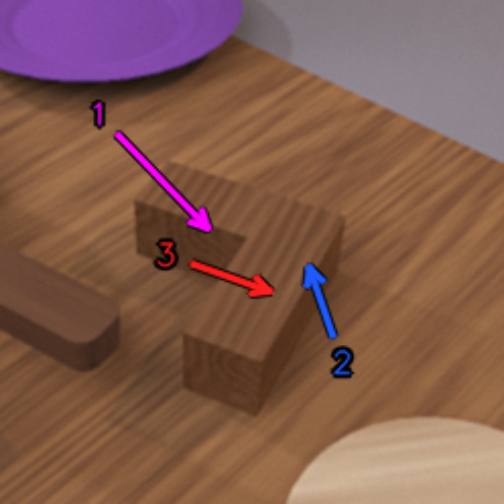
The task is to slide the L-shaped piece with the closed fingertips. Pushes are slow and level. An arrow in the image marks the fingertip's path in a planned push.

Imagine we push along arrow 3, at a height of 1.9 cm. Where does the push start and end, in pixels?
From (192, 264) to (269, 291)

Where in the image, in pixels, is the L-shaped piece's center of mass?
(243, 269)

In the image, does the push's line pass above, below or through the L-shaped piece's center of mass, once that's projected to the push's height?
Below it

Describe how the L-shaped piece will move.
It slides, and turns counterclockwise by about 15° (seen from above).
